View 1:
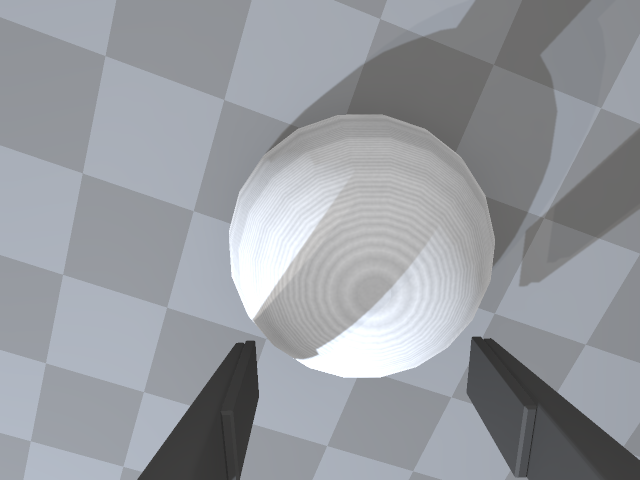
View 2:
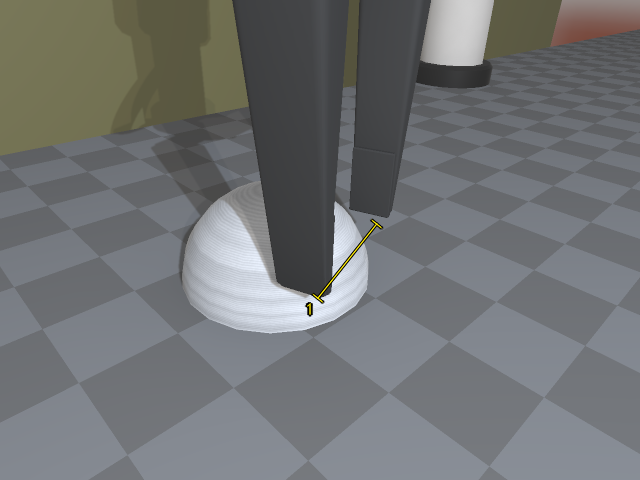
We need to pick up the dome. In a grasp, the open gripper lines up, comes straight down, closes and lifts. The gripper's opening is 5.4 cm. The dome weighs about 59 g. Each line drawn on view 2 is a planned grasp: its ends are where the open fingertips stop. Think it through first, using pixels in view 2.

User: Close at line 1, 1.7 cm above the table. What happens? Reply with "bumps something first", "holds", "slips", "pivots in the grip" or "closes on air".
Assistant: Open fingertips: (317, 298) and (376, 224)
Way in: clear.
The fingers overlap it by 1.0 cm from their tips.
They meet a corner or a slope.
That's too steep for friction to hold.
Answer: slips
